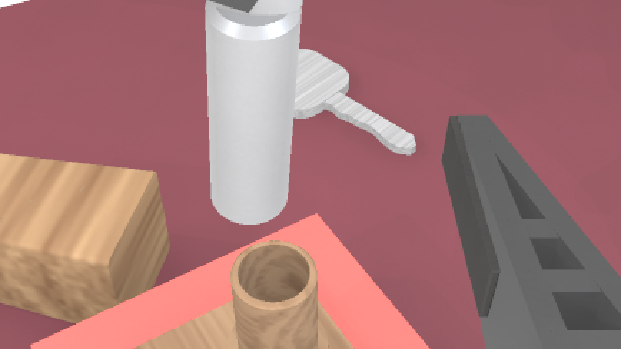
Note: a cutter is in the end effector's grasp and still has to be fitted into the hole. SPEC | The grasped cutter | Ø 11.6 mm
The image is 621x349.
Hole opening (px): (273, 272)
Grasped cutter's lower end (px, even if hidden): (249, 198)
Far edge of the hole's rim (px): (271, 244)
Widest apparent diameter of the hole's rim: 72 px
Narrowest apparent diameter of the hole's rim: 57 px
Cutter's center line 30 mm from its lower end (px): (252, 50)
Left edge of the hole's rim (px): (237, 275)
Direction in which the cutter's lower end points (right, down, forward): [-0.03, 0.66, 0.75]
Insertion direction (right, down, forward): [0.04, 0.71, 0.70]
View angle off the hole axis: 38.0 degrees
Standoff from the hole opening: 21 mm
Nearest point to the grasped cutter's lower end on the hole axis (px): (269, 187)
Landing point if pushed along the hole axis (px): (256, 283)
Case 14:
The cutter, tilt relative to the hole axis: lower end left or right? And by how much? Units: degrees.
Left, 3.7 degrees
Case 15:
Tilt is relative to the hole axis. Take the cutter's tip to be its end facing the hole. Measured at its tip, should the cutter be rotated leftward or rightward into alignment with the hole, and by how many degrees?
Rightward, 3.7°
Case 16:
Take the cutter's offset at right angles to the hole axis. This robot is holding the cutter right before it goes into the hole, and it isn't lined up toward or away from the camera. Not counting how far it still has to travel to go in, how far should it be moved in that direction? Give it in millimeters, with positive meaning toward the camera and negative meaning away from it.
-2 mm
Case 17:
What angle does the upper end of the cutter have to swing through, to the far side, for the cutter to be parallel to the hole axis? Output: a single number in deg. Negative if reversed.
4.8
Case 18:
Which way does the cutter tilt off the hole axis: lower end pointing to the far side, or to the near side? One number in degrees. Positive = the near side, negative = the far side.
-4.8
